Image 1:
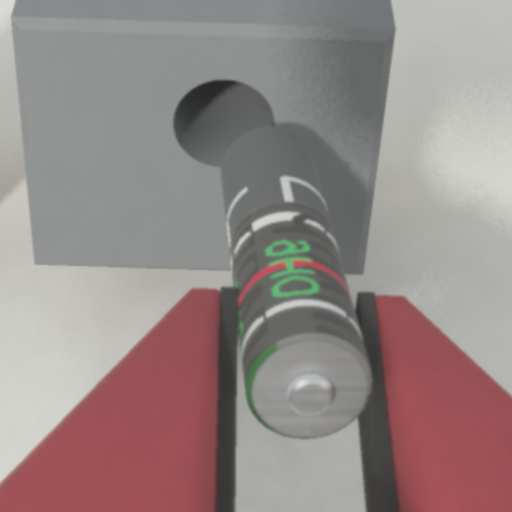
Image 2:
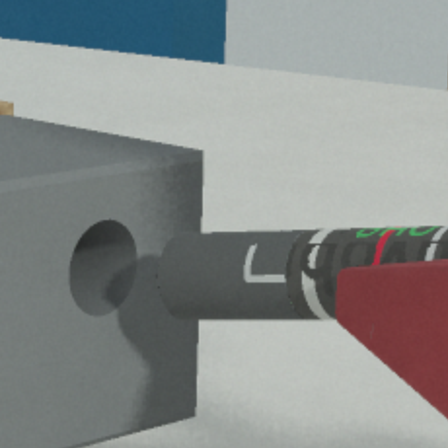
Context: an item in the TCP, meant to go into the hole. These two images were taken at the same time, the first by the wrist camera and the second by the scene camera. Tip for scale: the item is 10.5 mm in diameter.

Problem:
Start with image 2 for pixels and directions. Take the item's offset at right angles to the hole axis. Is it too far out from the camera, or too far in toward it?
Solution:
Too far out from the camera, 5 mm.

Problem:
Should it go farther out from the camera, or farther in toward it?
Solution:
Farther in toward the camera, 5 mm.

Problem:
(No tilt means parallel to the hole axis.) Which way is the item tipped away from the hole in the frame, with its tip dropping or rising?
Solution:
dropping

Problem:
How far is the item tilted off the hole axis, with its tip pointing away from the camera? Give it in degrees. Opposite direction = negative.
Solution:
-1
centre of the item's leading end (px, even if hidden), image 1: x=267, y=169
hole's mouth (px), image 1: x=223, y=124
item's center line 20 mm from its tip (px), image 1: x=283, y=253
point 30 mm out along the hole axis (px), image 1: x=218, y=288
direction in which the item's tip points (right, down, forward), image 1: [-0.04, -0.55, 0.83]
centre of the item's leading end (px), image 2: x=183, y=276
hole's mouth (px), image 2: x=103, y=268
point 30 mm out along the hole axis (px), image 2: x=295, y=311
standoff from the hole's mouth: 8 mm
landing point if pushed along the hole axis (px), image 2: x=132, y=265
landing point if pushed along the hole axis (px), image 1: x=266, y=128
